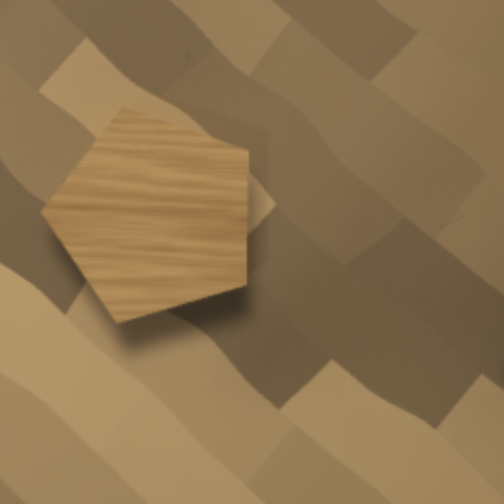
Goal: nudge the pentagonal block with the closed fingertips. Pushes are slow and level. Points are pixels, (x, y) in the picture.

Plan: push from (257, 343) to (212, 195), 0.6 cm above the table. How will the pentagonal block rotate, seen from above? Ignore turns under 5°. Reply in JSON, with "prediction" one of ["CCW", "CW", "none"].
{"prediction": "CCW"}
